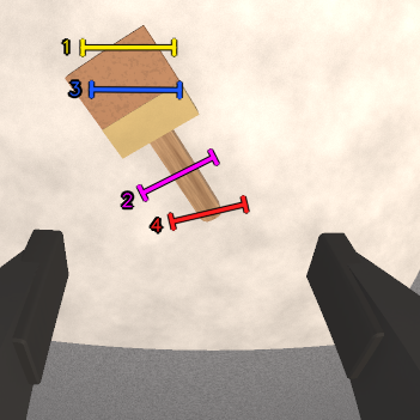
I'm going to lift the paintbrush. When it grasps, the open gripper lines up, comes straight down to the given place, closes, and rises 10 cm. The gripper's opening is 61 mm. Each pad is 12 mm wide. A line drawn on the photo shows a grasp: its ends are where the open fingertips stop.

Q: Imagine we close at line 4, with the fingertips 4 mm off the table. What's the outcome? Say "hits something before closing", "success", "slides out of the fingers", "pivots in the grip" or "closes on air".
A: success
